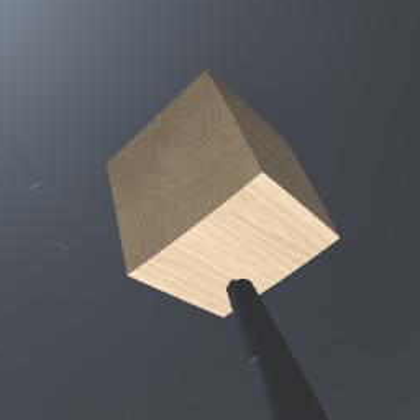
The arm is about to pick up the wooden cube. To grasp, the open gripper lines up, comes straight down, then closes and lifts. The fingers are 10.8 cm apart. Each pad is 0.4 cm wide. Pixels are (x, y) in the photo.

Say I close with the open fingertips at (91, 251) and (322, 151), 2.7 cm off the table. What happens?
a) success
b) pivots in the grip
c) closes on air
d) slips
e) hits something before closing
a
